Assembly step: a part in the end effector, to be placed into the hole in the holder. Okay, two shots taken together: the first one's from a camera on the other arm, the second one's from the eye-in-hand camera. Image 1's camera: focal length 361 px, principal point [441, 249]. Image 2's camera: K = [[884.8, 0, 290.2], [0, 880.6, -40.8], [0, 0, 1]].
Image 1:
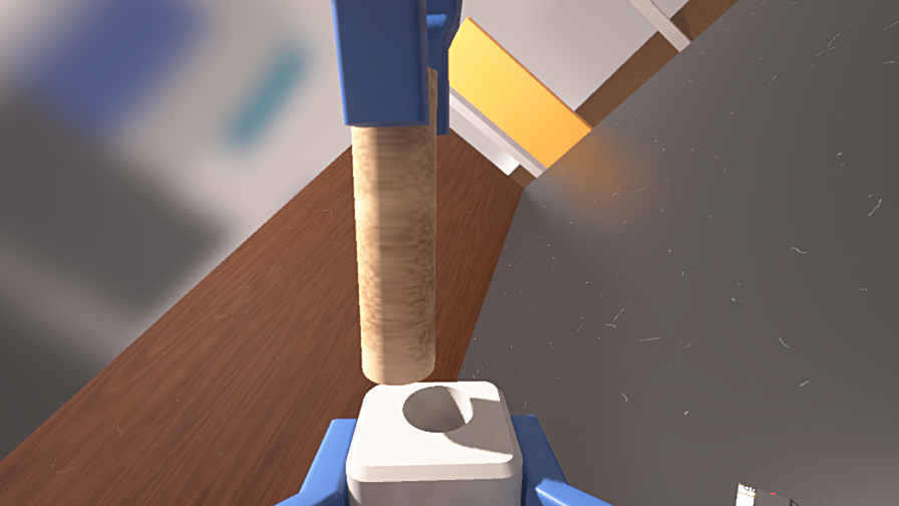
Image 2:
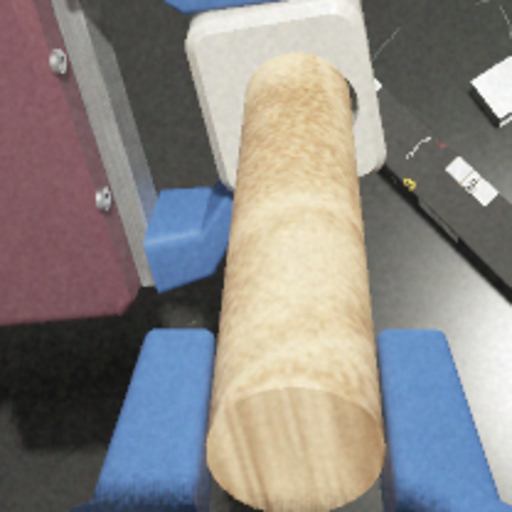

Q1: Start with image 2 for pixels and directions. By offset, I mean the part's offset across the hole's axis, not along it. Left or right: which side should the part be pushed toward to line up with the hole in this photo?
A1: right

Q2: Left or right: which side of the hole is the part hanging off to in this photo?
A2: left

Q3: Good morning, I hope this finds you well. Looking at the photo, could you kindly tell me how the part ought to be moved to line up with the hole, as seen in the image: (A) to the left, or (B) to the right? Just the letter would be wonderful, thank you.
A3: B

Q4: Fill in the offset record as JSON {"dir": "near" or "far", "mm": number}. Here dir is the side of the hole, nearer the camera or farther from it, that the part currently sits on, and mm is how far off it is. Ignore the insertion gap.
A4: {"dir": "near", "mm": 10}

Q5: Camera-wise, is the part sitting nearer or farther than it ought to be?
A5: nearer
